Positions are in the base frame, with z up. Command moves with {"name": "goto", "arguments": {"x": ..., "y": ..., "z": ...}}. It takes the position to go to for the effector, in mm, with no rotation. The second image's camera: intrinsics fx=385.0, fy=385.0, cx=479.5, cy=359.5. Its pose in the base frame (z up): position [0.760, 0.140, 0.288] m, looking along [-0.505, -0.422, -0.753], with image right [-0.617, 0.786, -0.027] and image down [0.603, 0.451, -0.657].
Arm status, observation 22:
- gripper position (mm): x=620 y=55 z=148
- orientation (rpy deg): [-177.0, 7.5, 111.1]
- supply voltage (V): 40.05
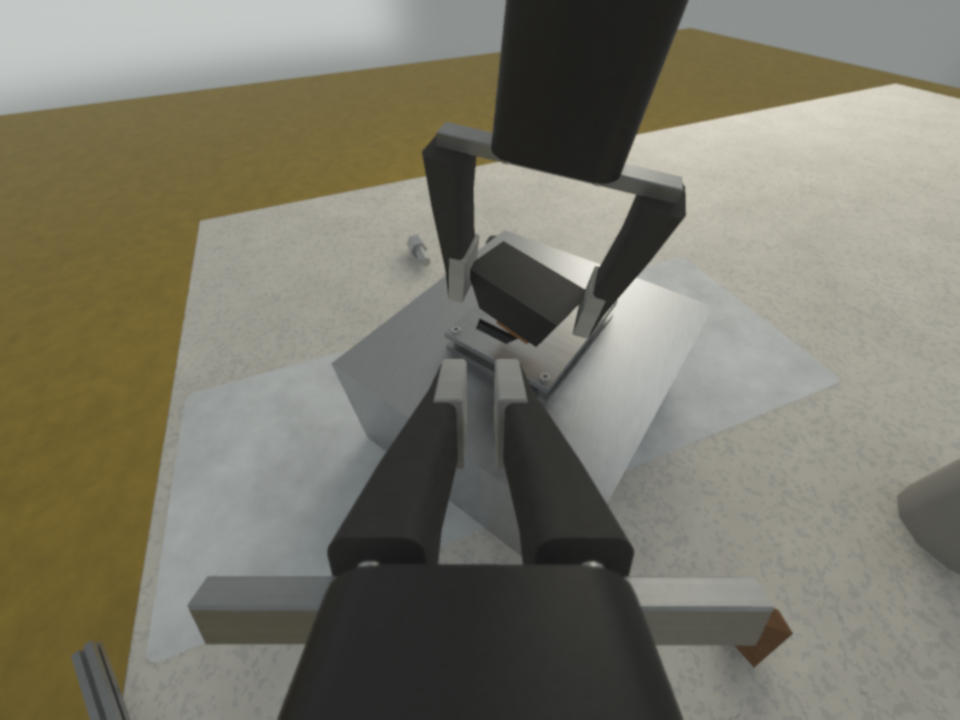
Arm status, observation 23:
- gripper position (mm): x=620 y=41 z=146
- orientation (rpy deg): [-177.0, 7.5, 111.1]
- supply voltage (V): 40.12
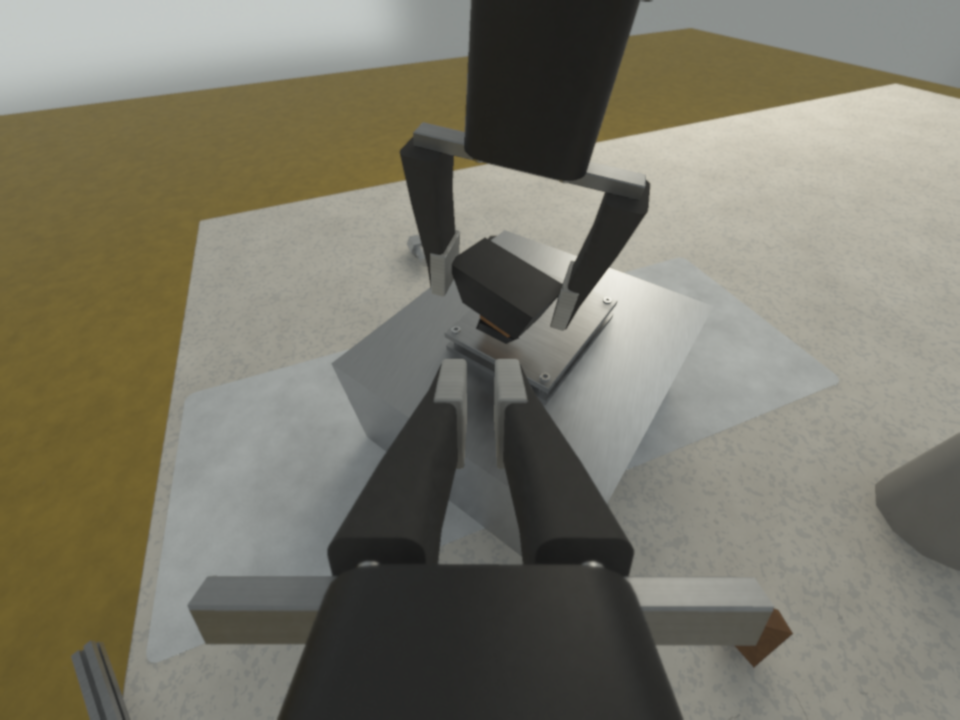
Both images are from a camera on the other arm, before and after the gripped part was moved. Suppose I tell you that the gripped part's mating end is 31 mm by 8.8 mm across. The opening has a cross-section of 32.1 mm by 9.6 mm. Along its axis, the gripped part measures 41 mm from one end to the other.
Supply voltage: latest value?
40.12 V
